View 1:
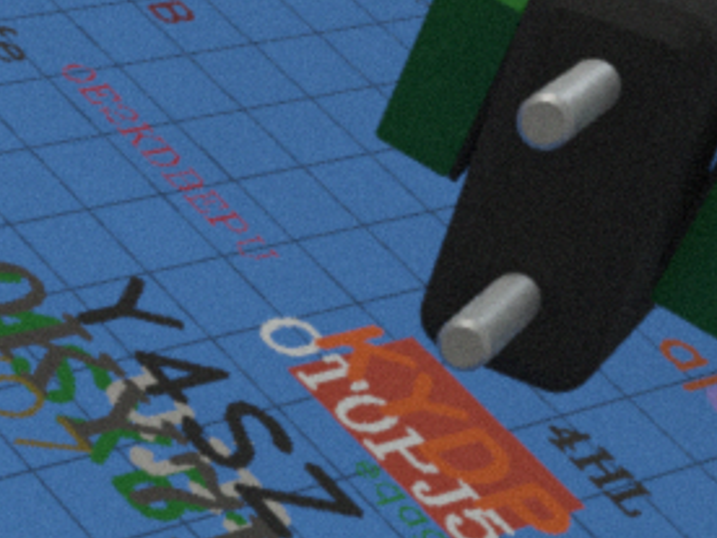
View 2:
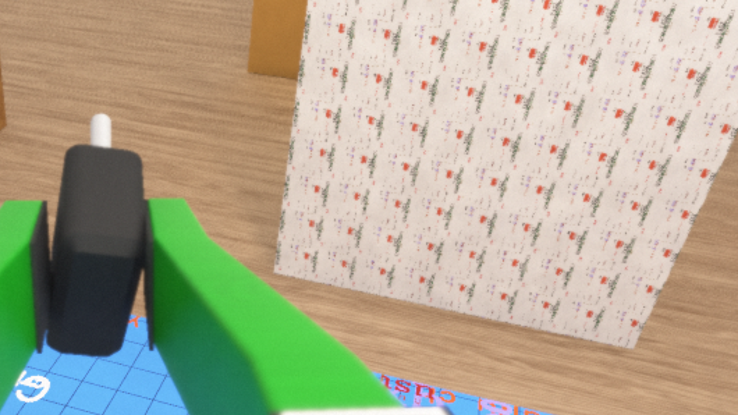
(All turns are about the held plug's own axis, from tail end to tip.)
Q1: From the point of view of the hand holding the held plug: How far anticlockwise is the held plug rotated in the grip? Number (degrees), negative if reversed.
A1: -10.3
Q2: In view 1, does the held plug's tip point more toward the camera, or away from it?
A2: toward
